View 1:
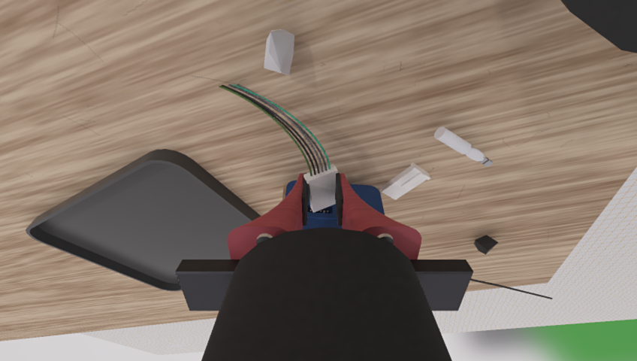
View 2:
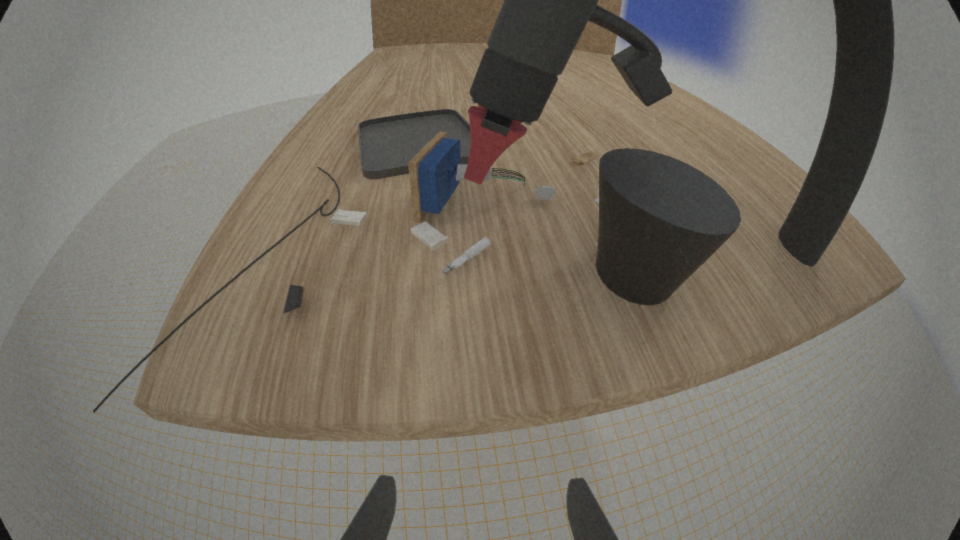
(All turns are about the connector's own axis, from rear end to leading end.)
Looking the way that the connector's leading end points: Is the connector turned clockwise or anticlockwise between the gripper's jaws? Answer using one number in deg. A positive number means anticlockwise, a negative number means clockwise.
23.4
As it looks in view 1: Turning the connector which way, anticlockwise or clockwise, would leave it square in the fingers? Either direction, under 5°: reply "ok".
clockwise
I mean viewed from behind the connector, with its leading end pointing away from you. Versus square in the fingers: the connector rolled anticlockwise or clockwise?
anticlockwise
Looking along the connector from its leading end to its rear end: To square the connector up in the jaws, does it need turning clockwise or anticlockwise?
anticlockwise
